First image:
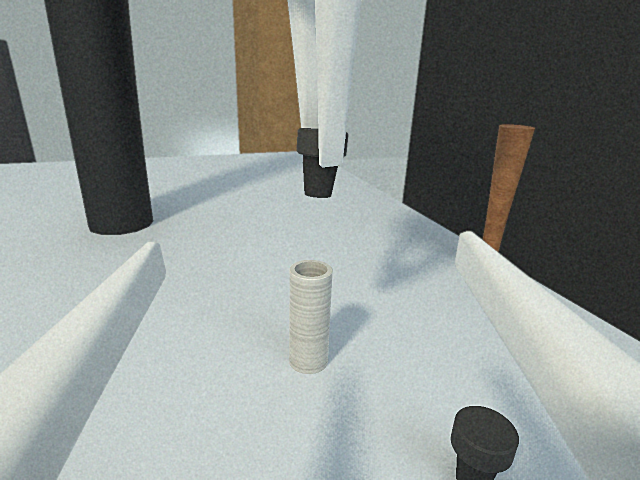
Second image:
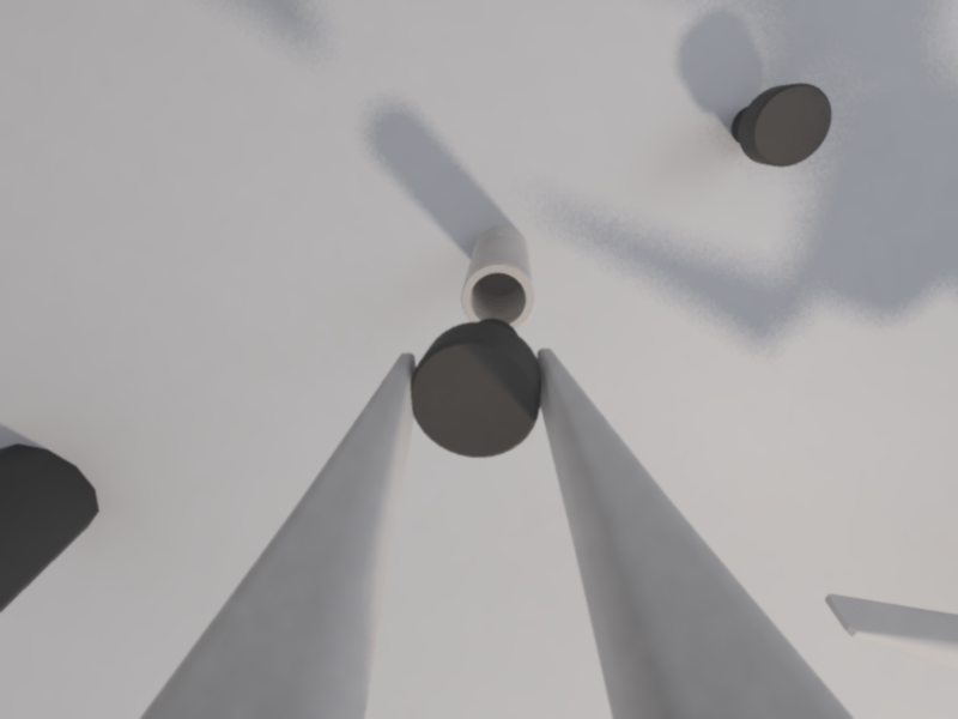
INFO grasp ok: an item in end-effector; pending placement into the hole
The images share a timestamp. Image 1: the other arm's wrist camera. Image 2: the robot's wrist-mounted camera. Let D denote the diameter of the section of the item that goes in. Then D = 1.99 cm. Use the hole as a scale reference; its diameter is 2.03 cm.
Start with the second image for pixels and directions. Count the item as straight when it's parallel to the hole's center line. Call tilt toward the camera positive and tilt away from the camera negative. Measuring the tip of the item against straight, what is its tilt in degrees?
-4°
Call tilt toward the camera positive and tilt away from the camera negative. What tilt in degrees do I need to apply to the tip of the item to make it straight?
+4°
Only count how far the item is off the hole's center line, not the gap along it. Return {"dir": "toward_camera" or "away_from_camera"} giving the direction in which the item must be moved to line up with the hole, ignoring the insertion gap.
{"dir": "away_from_camera"}
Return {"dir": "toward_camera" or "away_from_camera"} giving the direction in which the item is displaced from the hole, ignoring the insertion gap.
{"dir": "toward_camera"}
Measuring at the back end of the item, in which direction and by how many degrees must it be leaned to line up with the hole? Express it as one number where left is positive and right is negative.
-5°
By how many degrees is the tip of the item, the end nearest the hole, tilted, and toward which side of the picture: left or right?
5° to the right
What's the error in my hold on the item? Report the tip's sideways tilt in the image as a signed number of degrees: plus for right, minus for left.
5°
